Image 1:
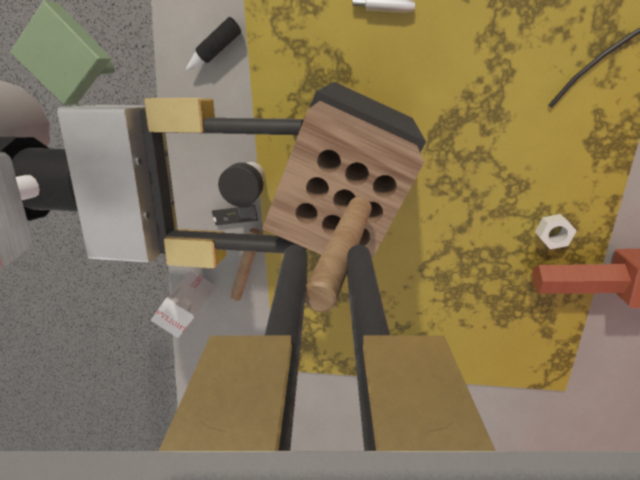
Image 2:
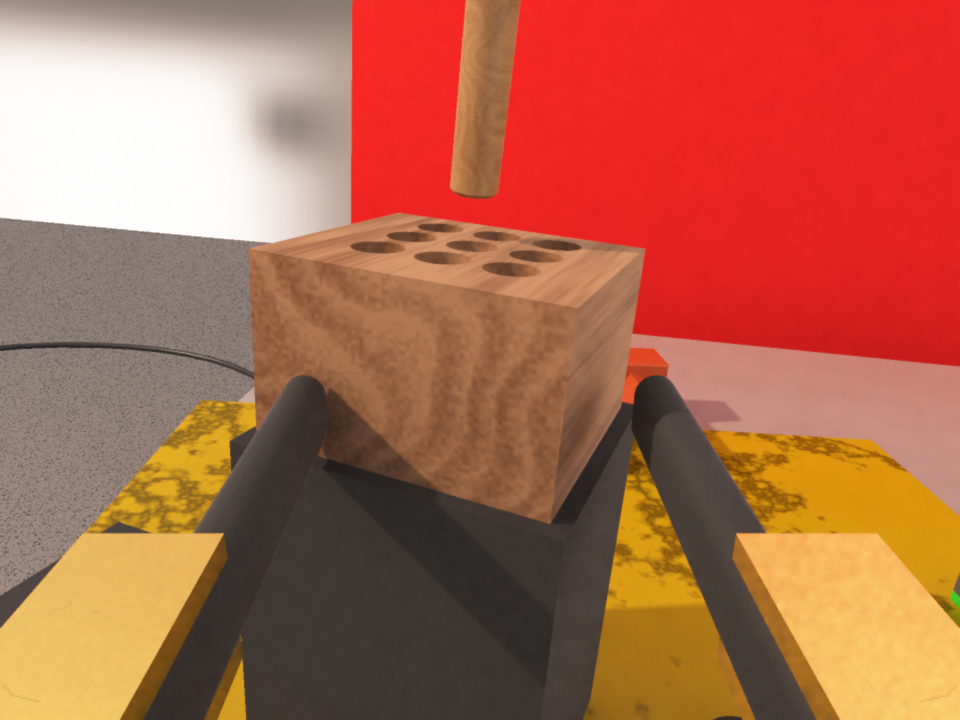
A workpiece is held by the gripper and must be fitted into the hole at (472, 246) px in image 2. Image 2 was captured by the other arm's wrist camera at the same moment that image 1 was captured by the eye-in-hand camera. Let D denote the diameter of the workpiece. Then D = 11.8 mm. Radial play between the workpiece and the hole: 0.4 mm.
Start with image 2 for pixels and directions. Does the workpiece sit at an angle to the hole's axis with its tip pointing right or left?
left
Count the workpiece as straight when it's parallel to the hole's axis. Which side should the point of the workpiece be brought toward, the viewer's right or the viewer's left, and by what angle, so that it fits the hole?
The viewer's right, 2°
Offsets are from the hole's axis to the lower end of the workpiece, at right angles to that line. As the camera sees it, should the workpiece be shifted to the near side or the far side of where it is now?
the near side
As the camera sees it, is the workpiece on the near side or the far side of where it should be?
the far side
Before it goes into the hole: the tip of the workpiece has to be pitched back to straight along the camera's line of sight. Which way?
Toward the lens
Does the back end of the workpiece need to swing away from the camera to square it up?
Yes
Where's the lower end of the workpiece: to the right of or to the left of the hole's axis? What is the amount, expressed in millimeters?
left, 0.5 mm
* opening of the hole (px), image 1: (344, 200)
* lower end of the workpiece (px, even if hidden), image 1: (360, 207)
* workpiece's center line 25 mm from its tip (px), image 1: (351, 226)
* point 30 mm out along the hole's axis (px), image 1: (339, 220)
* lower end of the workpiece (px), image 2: (473, 193)
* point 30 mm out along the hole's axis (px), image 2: (481, 112)
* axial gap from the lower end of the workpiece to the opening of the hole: 11.1 mm
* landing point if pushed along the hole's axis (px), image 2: (470, 238)
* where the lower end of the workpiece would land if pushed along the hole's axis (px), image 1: (361, 200)
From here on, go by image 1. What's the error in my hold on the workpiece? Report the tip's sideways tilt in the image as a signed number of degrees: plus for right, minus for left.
7°
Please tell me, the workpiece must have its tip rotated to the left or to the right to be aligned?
To the left.
